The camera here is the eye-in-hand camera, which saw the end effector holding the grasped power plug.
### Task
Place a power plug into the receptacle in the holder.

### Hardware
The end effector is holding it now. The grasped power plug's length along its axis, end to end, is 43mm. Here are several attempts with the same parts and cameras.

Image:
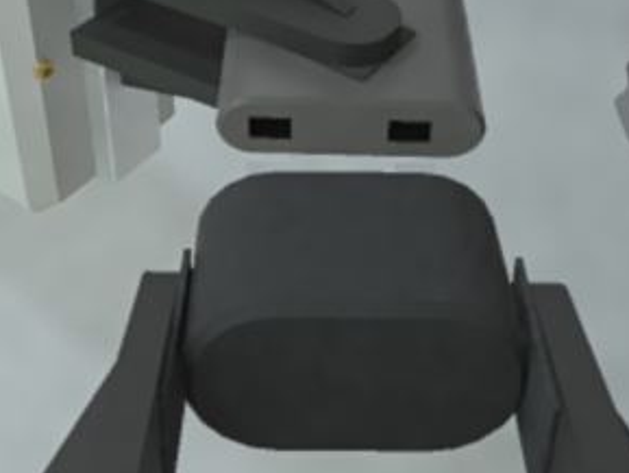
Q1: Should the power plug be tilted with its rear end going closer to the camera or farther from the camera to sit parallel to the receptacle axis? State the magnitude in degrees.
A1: Farther, 7 degrees
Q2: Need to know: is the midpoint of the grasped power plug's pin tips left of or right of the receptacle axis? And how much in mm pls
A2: 0.0 mm
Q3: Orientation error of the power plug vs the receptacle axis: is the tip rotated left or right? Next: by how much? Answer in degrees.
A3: Left, 2 degrees
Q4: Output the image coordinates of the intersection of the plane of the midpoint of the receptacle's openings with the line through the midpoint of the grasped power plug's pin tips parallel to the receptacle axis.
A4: (339,129)
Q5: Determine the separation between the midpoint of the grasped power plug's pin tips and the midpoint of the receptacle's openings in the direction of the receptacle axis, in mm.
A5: 9.4 mm

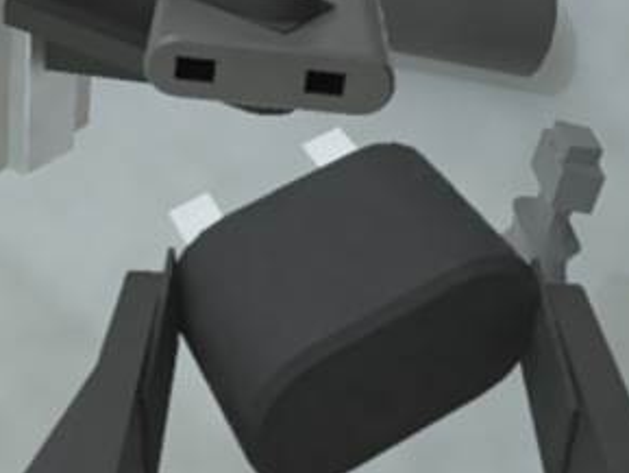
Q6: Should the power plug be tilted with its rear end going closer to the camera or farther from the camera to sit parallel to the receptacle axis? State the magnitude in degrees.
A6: Closer, 3 degrees
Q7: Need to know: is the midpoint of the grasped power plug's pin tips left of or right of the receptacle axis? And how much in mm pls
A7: Left, 0.1 mm
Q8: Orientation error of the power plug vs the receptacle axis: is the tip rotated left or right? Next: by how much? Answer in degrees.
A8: Left, 25 degrees
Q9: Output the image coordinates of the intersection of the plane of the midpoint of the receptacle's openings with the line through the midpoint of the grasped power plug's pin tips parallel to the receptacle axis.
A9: (259,92)
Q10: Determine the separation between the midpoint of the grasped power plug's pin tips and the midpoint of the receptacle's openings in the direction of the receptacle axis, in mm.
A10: 25.7 mm
